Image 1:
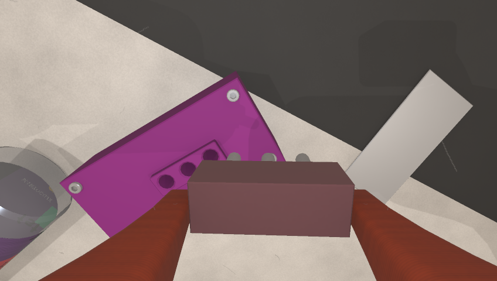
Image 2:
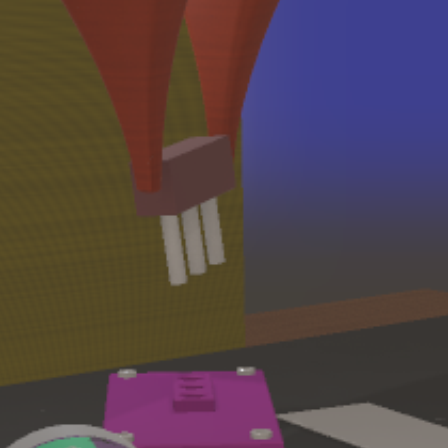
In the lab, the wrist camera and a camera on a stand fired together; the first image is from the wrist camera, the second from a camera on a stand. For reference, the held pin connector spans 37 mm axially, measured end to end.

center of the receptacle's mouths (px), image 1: [188, 170]
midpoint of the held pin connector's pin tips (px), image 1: [268, 159]
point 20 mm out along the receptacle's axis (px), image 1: [180, 191]
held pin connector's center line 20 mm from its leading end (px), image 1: [268, 181]
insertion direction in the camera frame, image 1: [-0.07, -0.32, 0.95]
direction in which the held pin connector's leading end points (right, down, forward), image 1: [0.05, -0.24, 0.97]
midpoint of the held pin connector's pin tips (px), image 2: [198, 272]
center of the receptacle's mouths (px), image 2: [192, 385]
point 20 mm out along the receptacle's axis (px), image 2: [191, 314]
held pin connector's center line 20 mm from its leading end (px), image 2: [188, 205]
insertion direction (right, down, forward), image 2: [0.01, 0.98, 0.18]
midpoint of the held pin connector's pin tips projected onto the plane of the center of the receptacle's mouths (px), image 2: [200, 361]
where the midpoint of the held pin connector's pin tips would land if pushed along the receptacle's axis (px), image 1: [260, 136]
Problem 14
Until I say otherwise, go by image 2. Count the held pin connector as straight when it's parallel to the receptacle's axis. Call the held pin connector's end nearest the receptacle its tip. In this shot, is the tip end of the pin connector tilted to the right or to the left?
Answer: It's tilted to the right.
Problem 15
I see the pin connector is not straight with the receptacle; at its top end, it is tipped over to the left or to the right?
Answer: It is tipped to the left.
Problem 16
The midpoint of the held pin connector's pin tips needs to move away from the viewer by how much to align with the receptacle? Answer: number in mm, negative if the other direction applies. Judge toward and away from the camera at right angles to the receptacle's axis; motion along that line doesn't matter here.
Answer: -36
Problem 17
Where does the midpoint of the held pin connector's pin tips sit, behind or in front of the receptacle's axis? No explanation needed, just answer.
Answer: behind
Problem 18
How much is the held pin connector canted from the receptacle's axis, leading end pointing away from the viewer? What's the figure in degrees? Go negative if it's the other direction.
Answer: +4
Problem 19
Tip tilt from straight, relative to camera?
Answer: 4° away from the camera.
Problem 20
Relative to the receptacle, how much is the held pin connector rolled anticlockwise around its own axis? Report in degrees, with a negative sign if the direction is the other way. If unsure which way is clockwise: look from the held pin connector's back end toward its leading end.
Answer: -30
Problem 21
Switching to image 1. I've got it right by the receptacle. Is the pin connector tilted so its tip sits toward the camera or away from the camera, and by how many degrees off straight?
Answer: Tip away from the camera, 4°
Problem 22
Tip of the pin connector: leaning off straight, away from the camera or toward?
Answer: Away
